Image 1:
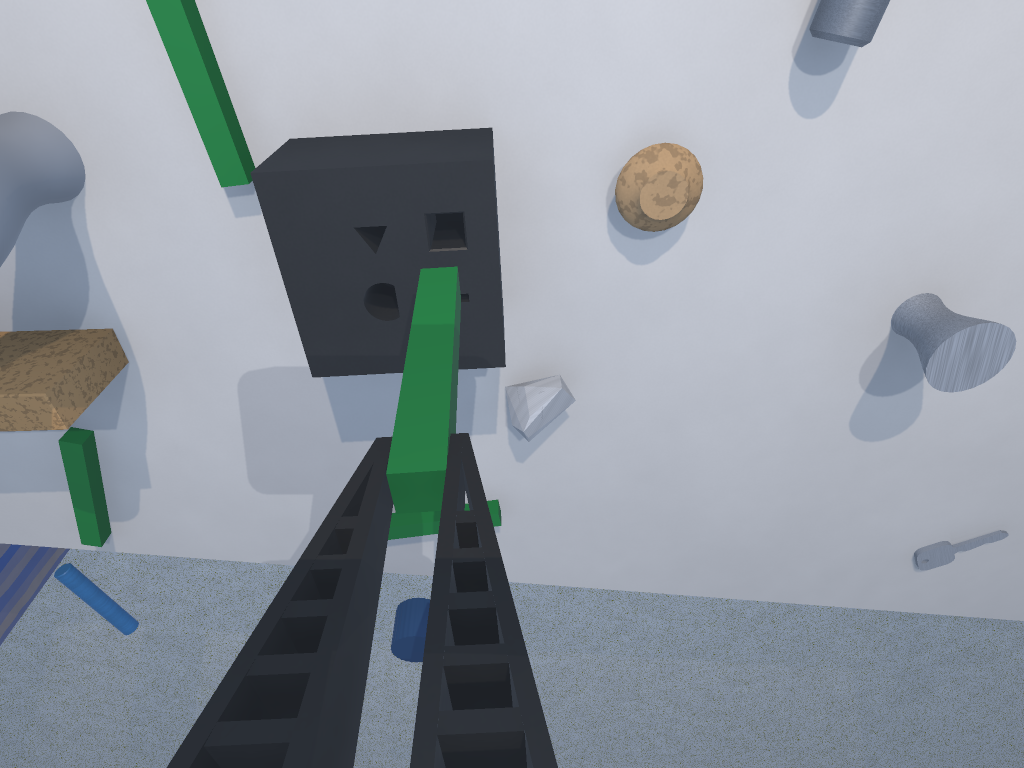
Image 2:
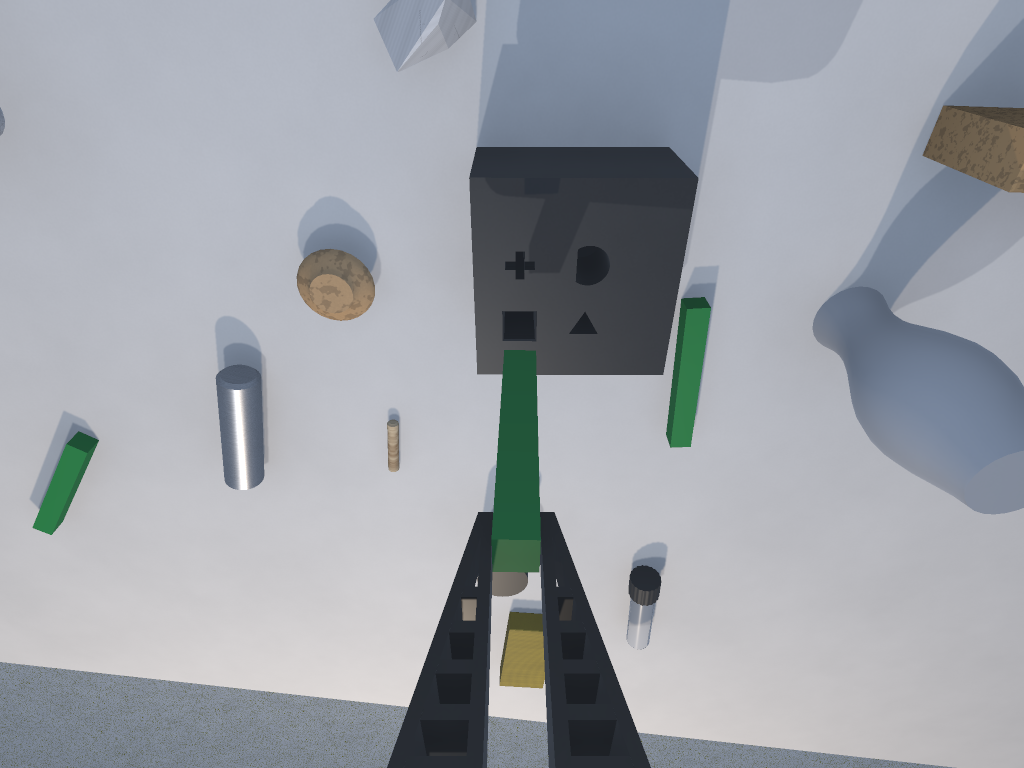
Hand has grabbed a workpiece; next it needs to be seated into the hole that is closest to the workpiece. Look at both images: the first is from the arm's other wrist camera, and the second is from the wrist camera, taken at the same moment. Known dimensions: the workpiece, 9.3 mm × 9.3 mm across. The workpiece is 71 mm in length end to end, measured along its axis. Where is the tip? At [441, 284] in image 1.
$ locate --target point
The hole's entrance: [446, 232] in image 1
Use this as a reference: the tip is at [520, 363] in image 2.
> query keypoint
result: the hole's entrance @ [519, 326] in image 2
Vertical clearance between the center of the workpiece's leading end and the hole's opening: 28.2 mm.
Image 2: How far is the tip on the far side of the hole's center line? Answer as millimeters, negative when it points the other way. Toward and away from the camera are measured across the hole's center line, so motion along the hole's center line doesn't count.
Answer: -3.0
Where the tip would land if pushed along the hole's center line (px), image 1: [447, 241]
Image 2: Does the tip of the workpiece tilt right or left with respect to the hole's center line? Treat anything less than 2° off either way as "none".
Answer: none
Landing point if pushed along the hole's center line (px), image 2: [519, 318]
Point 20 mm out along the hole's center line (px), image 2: [519, 357]
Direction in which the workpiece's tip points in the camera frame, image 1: [-0.05, -0.60, 0.80]
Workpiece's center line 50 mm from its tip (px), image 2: [517, 480]
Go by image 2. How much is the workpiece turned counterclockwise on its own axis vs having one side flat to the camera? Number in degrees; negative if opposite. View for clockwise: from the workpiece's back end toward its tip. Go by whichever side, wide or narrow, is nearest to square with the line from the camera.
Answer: 0.5
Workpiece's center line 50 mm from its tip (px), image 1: [428, 408]
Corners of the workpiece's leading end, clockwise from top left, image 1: [420, 268], [457, 266], [461, 299], [425, 301]
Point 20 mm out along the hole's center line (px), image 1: [441, 260]
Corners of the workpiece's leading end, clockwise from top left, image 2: [504, 350], [536, 350], [535, 377], [504, 376]
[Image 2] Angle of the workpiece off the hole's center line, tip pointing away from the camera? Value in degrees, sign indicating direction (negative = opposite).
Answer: 1.3
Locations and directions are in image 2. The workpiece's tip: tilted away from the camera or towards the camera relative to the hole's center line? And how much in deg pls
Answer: Away, 1.3°
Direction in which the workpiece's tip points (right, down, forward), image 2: [0.02, -0.55, 0.83]
